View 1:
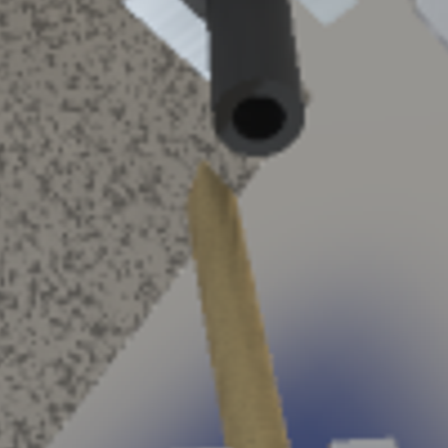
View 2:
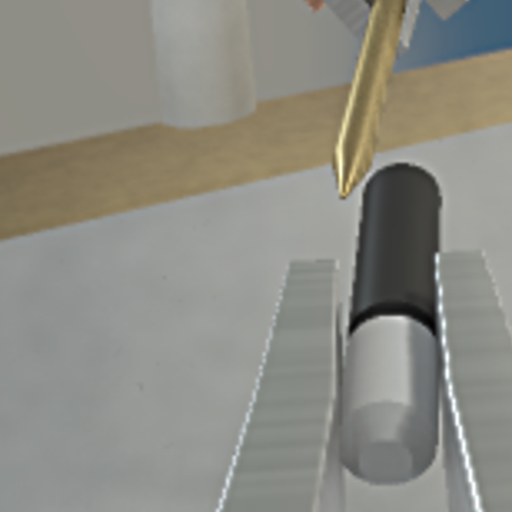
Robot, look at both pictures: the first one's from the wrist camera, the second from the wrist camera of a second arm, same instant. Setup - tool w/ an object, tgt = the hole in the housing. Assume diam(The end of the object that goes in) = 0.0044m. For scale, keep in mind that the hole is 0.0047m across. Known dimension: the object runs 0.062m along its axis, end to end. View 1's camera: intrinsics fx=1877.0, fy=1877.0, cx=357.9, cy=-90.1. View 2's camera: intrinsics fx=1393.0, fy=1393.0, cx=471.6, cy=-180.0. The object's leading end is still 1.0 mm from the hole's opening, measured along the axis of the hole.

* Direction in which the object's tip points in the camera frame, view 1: [-0.18, -0.43, 0.88]
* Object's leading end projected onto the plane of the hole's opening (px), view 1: [202, 156]
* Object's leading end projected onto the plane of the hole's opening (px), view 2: [342, 203]
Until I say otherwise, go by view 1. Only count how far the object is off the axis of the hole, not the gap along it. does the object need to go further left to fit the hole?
no
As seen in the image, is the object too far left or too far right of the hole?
Too far left
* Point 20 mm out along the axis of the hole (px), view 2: [407, 102]
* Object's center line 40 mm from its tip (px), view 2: [386, 16]
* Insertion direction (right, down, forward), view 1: [-0.10, -0.45, 0.89]
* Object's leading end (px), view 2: [343, 197]
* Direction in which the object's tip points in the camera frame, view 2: [-0.06, 0.33, -0.94]
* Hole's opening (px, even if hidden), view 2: [402, 197]
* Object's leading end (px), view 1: [203, 163]
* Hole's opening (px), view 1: [258, 118]
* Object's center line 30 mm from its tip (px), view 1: [246, 391]
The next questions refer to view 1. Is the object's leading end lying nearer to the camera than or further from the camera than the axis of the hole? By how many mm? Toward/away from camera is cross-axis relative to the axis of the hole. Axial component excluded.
Further, 3.5 mm
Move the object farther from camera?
No
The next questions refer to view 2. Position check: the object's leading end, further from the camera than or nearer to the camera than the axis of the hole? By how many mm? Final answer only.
Further, 1.2 mm
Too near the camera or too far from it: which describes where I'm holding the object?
Too far from it.
